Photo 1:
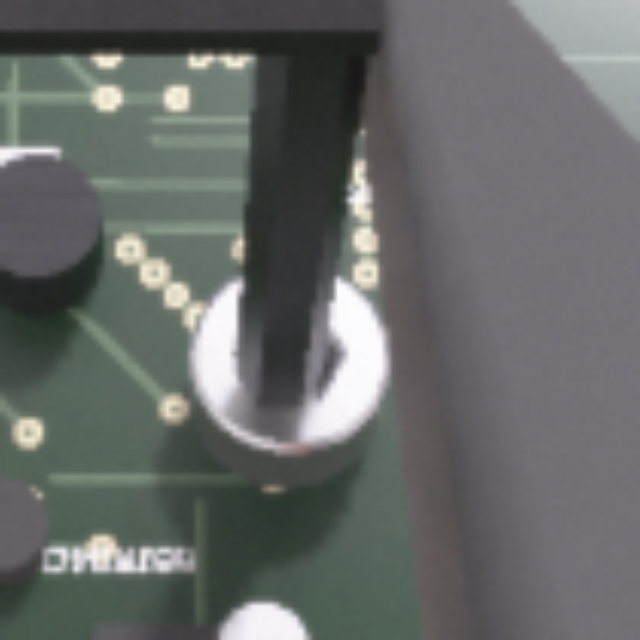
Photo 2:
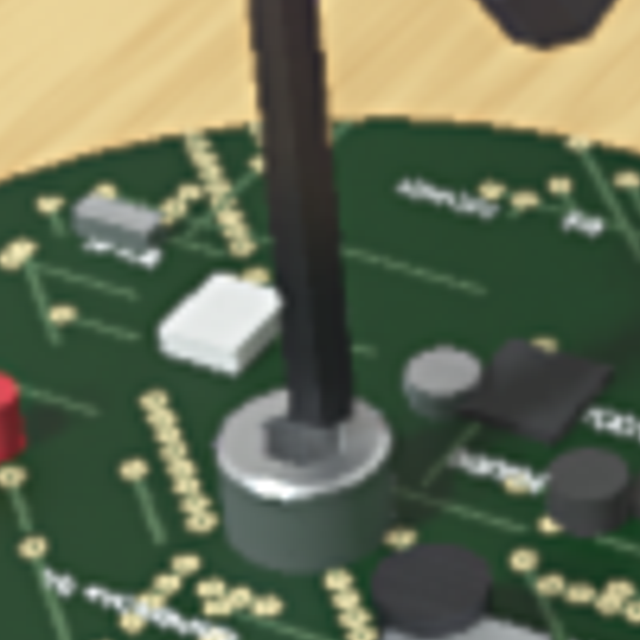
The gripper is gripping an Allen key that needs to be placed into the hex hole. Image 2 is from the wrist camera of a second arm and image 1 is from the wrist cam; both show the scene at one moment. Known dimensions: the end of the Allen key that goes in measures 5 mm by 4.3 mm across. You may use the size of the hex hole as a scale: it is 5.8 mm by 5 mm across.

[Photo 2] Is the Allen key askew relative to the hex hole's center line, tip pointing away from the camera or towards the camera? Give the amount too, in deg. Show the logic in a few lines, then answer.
Tip at [323, 411]
30 mm back along its center line: [285, 24]
If it were straight, that would be at [285, 24]
The difference has a component of 0.0 px towards the camera
At about 8.66 px/mm, that's 0.0 / 8.66 = 0.0 mm
Its back end leans asin(0.0 / 30) = 0° that way
Answer: 0°
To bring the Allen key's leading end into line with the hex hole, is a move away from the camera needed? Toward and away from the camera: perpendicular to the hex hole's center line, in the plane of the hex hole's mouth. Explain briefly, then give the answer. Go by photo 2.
Photo 2: tip at [323, 411], hex hole at [302, 436]
Photo 1: tip at [278, 373], hex hole at [290, 353]
Let g be the gap along the axis, d the offset away from photo 2's camera, and s the offset to the right in photo 2
s ≈ 1.5 mm
In photo 2 it looks 1.5 mm out along the axis: 0.79 g + 0.61 d = 1.5
In photo 1 it looks -1.1 mm out along the axis: 0.35 g - 0.7 d - 0.62 s = -1.1
Solving: g = 1.2 mm, d = 0.9 mm
Answer: No
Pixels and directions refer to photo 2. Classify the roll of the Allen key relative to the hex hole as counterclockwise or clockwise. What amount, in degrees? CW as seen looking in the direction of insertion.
0°
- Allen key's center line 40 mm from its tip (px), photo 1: [312, 56]
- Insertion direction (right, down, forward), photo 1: [0.00, 0.44, 0.90]
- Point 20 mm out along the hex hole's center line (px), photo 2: [276, 187]
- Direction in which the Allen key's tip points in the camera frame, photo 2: [-0.02, 0.76, 0.65]
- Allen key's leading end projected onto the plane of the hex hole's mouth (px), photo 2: [324, 426]
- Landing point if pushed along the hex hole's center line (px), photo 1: [277, 380]
